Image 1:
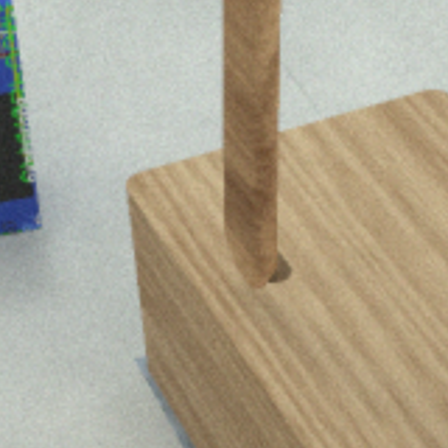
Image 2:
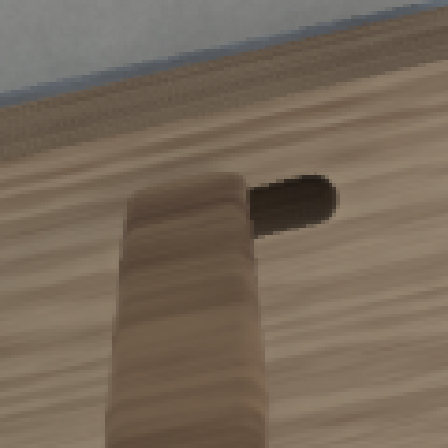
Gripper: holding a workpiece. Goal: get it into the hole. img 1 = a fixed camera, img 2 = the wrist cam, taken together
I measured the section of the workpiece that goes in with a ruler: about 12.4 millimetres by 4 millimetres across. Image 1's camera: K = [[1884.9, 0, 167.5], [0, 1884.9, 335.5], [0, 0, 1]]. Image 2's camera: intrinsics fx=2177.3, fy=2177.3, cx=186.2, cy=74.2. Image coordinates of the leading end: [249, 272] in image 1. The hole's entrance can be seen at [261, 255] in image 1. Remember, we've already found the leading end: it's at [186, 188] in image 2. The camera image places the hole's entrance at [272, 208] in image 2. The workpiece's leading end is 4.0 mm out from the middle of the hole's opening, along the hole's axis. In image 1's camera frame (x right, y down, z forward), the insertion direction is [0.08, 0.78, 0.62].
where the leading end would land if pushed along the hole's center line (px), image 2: [186, 180]
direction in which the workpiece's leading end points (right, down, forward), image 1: [0.02, 0.79, 0.62]
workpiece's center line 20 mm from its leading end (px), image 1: [250, 149]
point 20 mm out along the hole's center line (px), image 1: [253, 137]
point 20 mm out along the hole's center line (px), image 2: [280, 254]
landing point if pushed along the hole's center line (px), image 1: [251, 295]
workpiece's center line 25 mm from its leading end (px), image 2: [186, 262]

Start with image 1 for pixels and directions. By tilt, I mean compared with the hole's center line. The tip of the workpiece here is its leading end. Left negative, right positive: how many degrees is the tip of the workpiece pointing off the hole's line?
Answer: -3.5°

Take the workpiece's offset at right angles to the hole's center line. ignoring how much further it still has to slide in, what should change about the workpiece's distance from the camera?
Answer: make it farther

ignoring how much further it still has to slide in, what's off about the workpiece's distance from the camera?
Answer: it's too close
